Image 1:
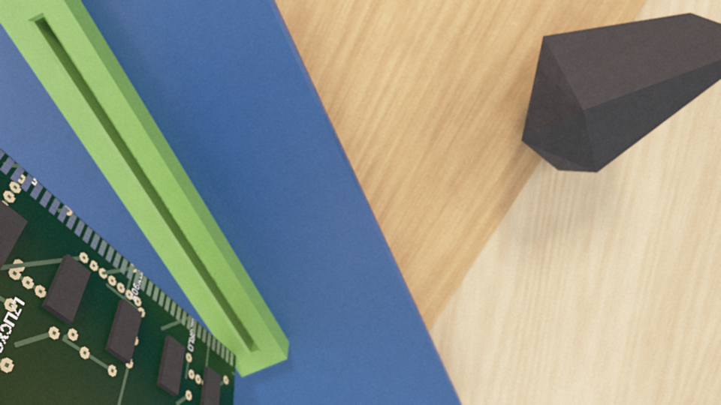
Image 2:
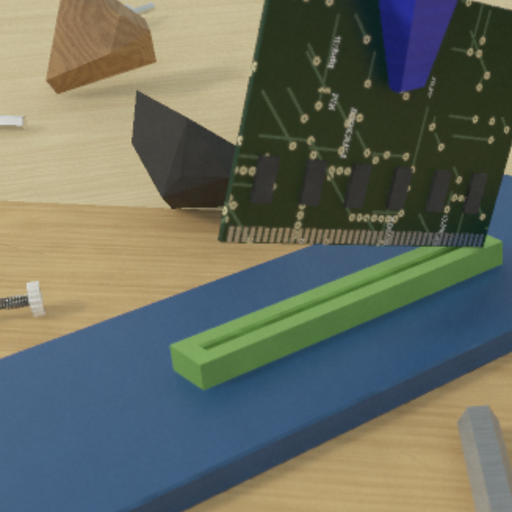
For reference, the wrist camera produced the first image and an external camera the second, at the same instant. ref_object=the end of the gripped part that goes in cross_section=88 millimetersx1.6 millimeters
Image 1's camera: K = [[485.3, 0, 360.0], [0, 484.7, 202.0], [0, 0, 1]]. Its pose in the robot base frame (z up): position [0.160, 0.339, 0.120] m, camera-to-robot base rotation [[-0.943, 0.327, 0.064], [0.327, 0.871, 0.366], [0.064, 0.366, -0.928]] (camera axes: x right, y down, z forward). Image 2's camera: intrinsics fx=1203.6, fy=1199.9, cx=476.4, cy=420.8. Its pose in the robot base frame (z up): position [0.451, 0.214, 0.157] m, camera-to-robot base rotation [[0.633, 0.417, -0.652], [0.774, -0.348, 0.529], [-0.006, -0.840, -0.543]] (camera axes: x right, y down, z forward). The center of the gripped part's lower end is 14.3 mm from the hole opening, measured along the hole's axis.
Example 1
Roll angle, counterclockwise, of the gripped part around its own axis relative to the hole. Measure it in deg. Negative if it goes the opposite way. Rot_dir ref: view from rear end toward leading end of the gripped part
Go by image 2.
1

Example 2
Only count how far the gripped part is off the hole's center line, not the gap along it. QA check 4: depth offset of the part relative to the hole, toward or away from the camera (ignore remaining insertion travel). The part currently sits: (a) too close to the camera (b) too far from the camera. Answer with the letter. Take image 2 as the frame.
a

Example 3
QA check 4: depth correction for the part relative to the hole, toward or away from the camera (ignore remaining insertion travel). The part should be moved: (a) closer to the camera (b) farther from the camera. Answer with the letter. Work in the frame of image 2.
b

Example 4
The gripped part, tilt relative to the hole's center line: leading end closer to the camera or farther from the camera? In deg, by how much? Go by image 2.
closer, 9°

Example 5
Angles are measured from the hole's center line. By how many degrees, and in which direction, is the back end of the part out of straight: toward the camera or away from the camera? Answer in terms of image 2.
9°, away from the camera
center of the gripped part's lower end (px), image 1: (116, 253)
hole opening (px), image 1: (161, 210)
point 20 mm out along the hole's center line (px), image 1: (128, 250)
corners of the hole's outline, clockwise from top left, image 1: (37, 29), (47, 24), (255, 346), (247, 350)
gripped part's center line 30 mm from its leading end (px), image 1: (70, 392)
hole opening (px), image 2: (349, 289)
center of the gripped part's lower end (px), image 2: (364, 244)
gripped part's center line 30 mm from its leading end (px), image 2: (392, 128)
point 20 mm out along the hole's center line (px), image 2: (344, 218)
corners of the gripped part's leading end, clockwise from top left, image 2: (225, 240), (474, 245), (478, 247), (229, 243)
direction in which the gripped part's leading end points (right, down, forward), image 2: [-0.26, 0.90, 0.36]
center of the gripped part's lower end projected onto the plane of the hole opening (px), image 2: (367, 295)
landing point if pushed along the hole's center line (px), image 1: (141, 224)

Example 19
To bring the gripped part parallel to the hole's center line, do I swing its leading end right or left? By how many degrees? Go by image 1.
right, 5°

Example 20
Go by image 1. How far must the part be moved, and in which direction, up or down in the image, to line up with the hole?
3.5 mm up

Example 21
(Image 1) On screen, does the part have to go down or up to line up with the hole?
Up
